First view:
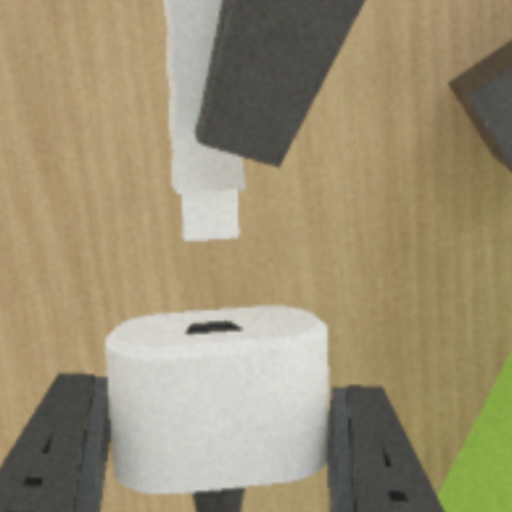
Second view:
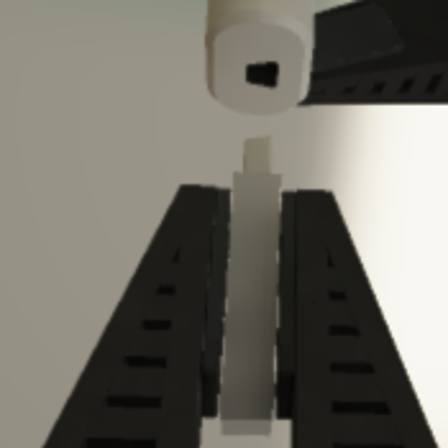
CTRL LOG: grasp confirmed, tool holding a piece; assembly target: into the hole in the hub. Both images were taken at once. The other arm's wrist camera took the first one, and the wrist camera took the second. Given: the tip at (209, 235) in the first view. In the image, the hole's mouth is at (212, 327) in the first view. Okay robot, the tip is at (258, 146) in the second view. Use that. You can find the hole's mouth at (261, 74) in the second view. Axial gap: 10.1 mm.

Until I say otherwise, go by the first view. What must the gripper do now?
It's lined up and straight, so push it straight in.
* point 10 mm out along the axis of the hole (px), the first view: (209, 236)
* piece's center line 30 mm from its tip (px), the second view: (247, 393)
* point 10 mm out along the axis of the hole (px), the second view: (258, 145)
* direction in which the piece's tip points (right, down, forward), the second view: [0.00, -0.87, 0.49]
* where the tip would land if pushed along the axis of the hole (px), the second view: (261, 74)
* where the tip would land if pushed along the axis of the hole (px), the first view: (212, 327)
